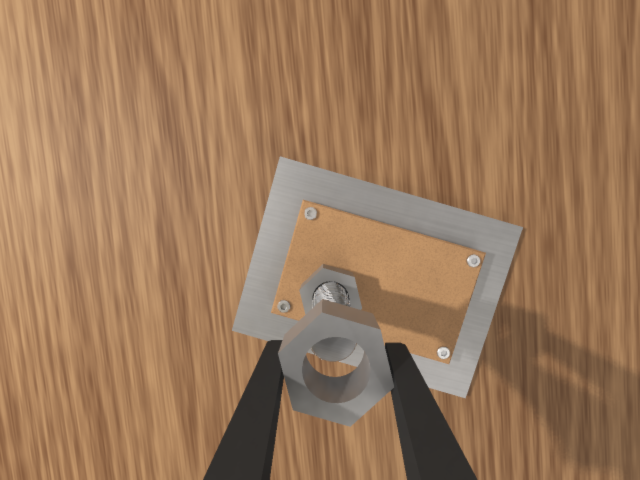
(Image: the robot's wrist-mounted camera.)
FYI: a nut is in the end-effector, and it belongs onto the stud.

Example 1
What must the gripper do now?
It's lined up and straight, so slide it straight on.

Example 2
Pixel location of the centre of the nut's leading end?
(334, 348)

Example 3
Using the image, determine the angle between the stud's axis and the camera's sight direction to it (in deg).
20

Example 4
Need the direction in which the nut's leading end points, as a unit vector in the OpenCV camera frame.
[0.02, -0.07, 1.00]

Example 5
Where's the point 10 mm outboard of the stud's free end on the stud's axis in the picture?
(333, 351)

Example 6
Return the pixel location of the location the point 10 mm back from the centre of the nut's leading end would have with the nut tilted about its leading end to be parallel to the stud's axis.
(335, 363)
